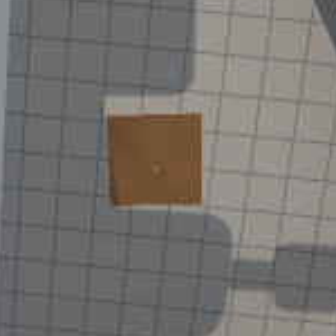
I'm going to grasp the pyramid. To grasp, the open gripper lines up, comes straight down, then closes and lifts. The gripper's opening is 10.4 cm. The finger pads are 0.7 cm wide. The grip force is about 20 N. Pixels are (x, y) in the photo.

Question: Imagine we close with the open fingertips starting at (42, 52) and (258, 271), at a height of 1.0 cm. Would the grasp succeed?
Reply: No
